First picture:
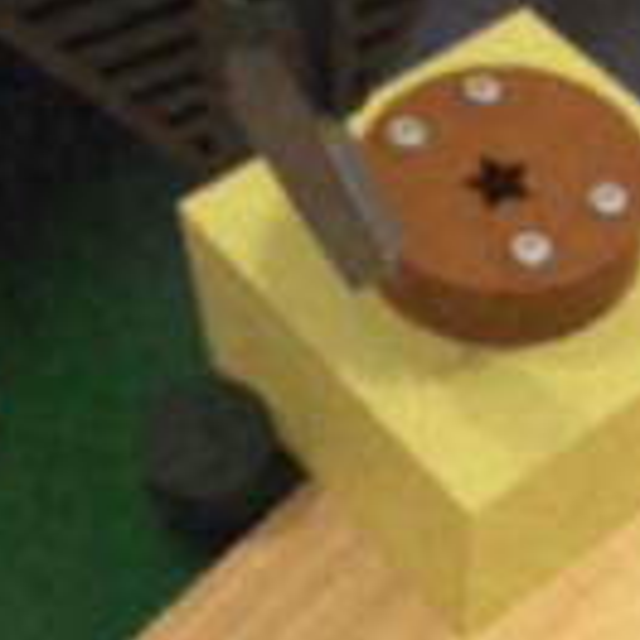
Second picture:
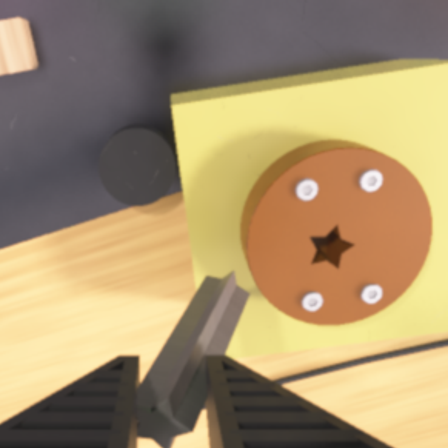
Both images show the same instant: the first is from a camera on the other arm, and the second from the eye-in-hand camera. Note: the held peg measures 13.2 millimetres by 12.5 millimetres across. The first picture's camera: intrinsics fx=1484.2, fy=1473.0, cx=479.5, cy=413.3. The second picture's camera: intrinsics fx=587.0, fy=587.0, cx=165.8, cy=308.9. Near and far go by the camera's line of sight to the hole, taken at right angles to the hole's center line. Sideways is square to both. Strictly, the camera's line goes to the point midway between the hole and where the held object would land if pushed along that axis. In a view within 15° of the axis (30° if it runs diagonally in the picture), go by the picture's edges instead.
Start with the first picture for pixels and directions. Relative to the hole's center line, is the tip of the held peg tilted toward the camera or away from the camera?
away

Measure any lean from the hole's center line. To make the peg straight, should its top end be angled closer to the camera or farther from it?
It should be angled farther from the camera.

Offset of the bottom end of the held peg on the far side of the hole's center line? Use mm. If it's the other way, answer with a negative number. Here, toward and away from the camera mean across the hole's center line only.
-23.6

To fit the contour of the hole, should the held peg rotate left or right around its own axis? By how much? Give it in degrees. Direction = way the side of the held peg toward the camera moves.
right, 8 degrees

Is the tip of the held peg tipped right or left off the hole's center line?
right

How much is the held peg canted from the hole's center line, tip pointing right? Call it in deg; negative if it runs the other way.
13
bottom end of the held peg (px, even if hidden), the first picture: (370, 259)
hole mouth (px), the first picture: (498, 182)
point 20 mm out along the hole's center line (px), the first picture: (502, 99)
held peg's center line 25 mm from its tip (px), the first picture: (325, 182)
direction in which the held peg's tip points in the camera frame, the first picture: [0.19, 0.35, 0.92]
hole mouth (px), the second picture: (330, 248)
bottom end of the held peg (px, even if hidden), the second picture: (225, 290)
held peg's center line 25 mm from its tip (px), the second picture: (204, 332)
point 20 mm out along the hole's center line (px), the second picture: (350, 271)
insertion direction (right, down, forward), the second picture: [0.00, -0.40, 0.92]
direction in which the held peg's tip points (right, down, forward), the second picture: [0.29, -0.43, 0.85]
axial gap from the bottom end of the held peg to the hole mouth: 8.2 mm
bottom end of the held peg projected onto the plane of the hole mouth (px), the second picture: (223, 279)
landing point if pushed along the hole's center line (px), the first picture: (372, 291)
